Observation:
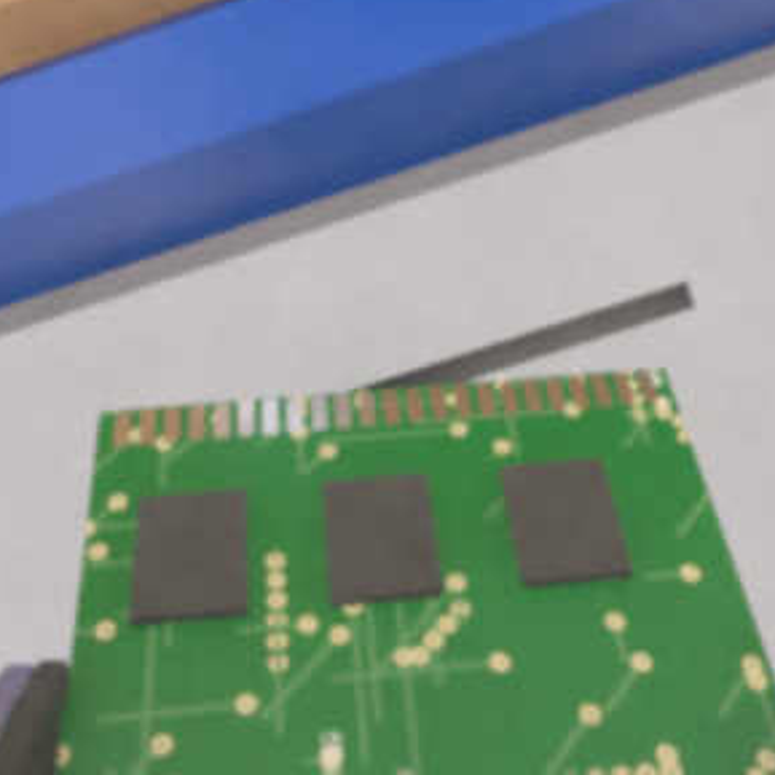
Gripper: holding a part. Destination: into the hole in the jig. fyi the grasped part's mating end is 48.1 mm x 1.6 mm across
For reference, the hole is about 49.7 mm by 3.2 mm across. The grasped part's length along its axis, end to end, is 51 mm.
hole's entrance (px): [456, 370]
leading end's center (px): [388, 393]
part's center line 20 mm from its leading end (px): [414, 602]
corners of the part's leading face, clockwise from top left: [105, 409], [658, 366], [656, 378], [108, 422]
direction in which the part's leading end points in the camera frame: [-0.12, -0.59, 0.80]
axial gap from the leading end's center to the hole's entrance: 18 mm
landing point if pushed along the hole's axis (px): [390, 296]
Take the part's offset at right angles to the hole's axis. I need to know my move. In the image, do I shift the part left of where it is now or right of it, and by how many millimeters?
Right of it, 6 mm
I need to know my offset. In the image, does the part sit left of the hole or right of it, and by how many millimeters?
Left of it, 6 mm
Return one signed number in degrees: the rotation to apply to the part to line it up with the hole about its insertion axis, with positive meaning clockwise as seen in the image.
-19
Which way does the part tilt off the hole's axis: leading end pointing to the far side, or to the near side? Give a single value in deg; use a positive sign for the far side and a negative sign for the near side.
-17
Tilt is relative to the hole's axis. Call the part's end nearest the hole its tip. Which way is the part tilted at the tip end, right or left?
Left
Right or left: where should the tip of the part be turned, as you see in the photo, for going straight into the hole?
right
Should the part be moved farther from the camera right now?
Yes
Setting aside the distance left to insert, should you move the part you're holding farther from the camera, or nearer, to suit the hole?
Farther
